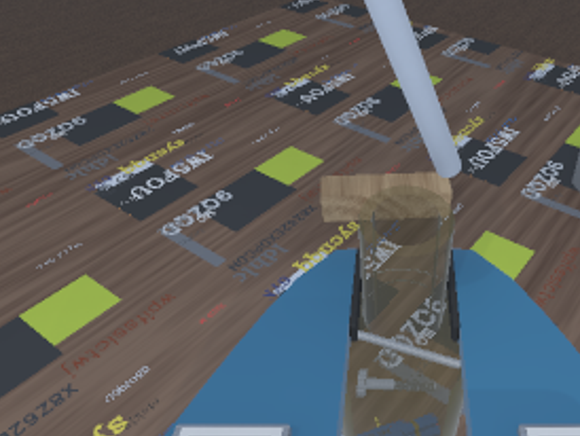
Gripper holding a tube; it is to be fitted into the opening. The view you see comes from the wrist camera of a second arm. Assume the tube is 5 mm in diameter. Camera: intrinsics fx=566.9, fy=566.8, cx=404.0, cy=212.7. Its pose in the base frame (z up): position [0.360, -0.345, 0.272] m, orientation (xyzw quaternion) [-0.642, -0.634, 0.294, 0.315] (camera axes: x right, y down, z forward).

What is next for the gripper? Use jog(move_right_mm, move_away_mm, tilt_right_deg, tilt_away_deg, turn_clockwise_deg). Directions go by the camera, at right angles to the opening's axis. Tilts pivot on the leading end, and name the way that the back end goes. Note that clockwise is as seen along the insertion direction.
jog(-7.3, -11.8, 19, 7, 0)
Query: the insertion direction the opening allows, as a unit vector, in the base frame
[-0.14, 0.00, -0.99]
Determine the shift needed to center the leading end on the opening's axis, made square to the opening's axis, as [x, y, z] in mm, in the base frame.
[10.9, -8.5, -1.5]
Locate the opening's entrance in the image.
(406, 219)
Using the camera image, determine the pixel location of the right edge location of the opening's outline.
(441, 221)
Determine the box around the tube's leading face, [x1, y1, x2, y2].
[436, 157, 461, 177]
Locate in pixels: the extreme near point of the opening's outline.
(403, 245)
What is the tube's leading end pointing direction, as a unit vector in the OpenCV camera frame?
[0.31, 0.58, 0.76]
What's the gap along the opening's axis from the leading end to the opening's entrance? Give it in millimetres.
3 mm
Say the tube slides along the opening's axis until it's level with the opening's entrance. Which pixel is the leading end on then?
(448, 178)
